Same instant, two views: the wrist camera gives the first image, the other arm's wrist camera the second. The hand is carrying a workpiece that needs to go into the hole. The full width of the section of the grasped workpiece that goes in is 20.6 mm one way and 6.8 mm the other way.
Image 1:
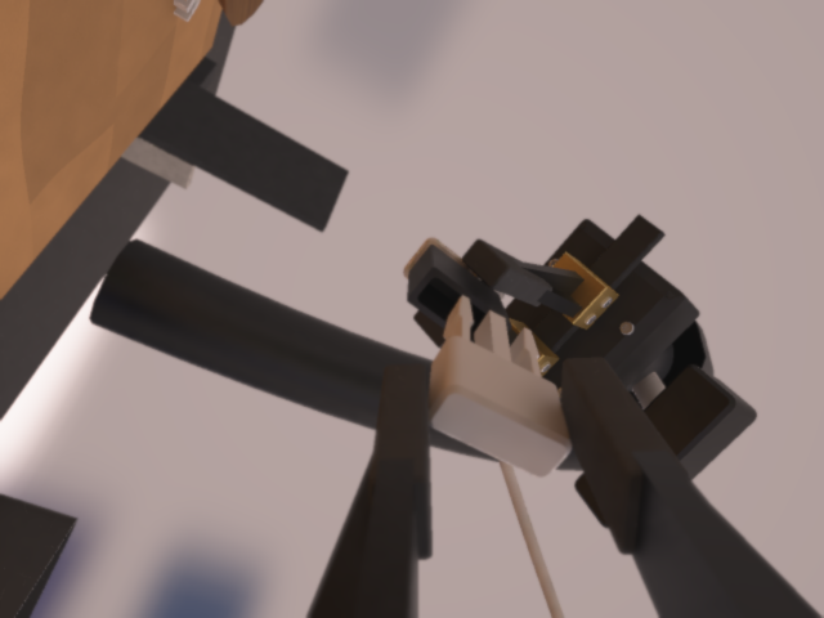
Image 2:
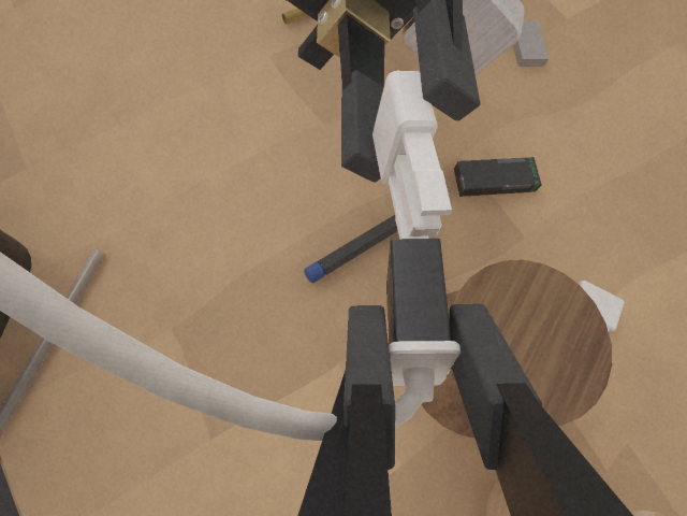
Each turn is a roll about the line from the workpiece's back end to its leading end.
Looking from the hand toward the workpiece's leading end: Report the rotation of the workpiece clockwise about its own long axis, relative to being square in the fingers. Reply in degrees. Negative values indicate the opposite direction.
30

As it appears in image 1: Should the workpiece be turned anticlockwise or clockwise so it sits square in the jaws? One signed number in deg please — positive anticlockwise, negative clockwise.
30

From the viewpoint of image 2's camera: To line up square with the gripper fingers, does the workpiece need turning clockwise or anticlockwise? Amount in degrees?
30° clockwise
